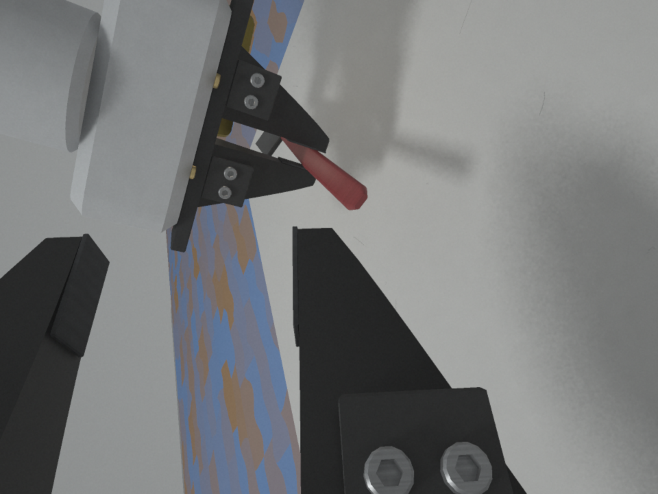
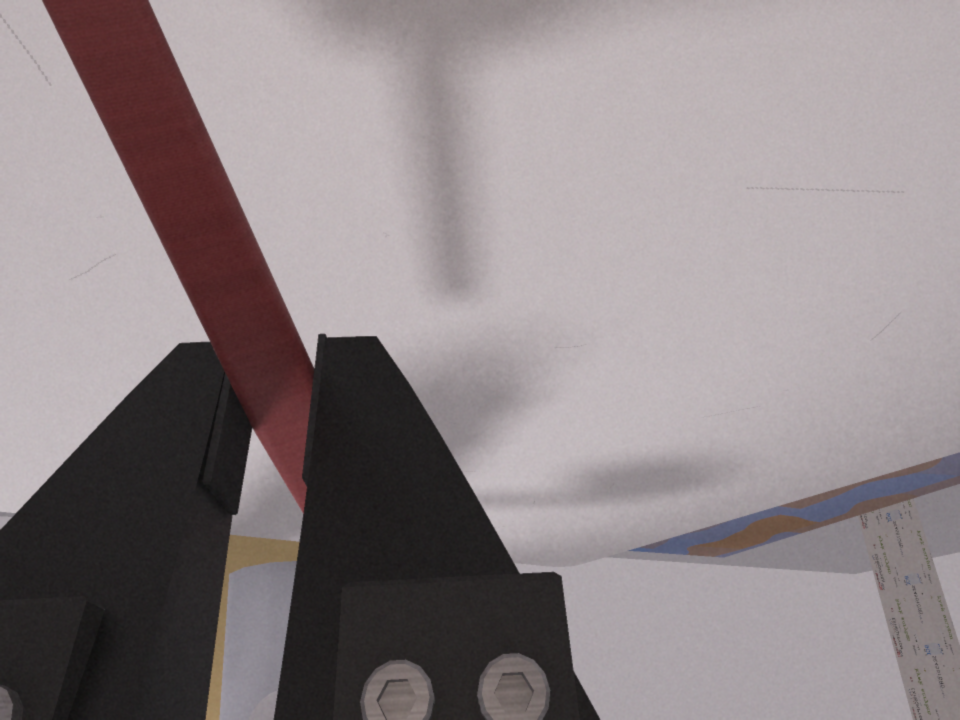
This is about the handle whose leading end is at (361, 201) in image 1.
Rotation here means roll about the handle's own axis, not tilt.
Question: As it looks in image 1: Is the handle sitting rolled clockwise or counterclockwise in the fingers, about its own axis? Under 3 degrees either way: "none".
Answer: Clockwise
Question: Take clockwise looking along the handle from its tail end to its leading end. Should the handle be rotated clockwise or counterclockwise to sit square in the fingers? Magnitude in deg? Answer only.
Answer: Clockwise, 18 degrees
